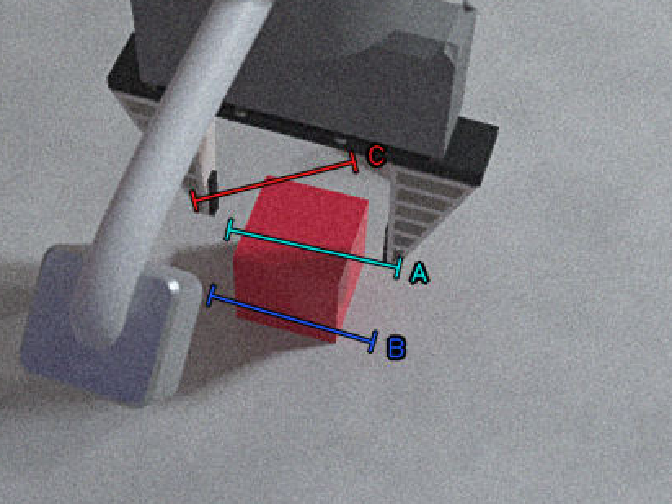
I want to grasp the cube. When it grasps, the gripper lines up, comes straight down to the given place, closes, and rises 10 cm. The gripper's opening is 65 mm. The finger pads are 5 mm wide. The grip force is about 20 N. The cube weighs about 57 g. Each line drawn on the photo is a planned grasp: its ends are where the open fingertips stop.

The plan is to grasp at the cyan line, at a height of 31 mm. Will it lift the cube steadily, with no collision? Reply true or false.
true
